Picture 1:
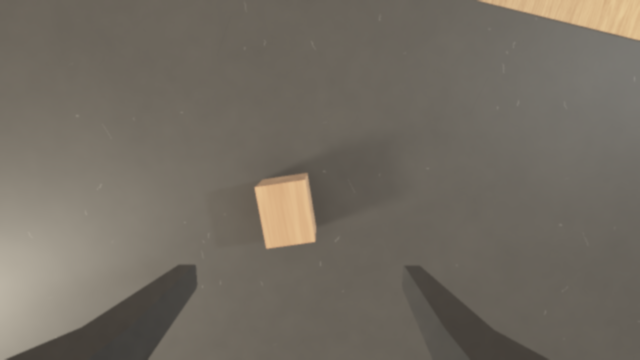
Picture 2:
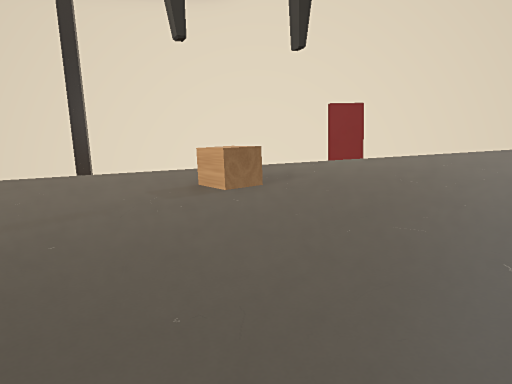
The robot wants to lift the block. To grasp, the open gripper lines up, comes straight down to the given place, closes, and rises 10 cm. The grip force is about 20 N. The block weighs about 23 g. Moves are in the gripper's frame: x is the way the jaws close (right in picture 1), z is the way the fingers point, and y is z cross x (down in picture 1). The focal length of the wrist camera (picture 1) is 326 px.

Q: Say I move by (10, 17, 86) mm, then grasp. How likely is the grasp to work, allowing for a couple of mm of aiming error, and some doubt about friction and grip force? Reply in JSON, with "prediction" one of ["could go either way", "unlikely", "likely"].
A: {"prediction": "unlikely"}

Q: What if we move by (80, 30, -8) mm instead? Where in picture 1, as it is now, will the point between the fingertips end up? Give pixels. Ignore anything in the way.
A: (491, 351)

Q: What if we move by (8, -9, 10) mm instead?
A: (319, 246)

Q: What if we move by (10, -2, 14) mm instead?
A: (322, 258)

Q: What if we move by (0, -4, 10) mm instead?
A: (300, 257)

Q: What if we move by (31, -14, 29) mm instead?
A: (364, 223)

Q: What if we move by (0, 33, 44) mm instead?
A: (305, 294)
